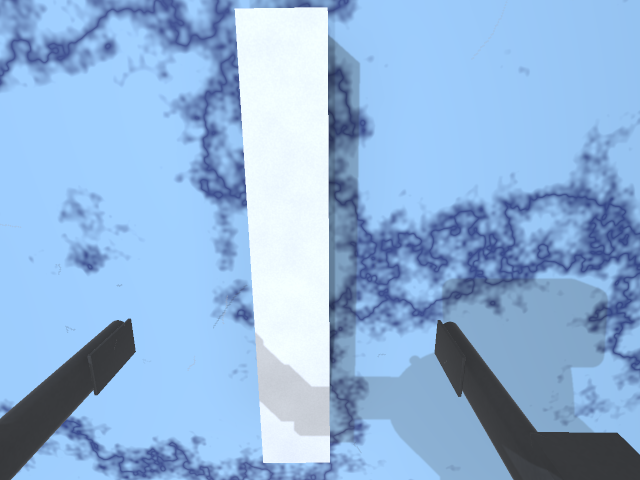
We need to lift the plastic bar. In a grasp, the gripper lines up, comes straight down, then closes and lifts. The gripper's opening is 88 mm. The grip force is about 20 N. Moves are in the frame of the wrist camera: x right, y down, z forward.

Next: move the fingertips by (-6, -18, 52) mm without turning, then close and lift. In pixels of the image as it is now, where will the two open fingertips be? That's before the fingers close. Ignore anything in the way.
(181, 262) and (384, 262)

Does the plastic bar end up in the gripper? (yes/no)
yes

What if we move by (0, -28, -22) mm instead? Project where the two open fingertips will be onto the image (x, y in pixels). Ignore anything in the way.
(84, 239) and (466, 240)

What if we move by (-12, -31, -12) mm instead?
(63, 228) and (404, 230)
